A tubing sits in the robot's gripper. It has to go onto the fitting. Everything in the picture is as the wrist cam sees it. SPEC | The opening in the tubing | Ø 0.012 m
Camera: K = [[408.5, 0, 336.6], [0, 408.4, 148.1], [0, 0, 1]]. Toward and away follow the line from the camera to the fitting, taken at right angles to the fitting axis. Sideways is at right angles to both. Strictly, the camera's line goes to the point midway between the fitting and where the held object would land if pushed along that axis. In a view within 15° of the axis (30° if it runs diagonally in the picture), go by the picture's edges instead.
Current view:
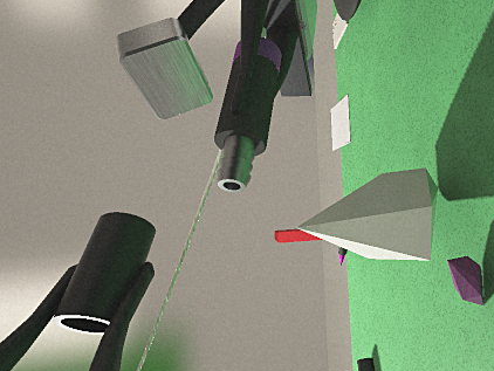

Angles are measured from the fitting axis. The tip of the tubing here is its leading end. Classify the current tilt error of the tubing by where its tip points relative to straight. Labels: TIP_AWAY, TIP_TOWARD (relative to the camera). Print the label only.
TIP_AWAY
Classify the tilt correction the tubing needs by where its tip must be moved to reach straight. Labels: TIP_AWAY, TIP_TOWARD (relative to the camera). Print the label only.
TIP_TOWARD
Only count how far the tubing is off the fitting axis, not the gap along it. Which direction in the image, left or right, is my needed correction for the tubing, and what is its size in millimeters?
Right, 26.4 mm
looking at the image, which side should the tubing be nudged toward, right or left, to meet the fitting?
right
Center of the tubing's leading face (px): (128, 225)
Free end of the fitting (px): (231, 186)
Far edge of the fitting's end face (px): (229, 191)
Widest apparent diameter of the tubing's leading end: 58 px
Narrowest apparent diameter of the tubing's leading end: 24 px
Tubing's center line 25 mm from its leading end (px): (92, 313)
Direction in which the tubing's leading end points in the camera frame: [0.03, -0.76, 0.64]
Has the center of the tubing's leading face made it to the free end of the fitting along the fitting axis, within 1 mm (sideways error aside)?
No
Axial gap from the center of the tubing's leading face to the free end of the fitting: 18.5 mm
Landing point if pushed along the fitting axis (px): (147, 170)
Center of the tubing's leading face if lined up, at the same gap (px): (220, 239)
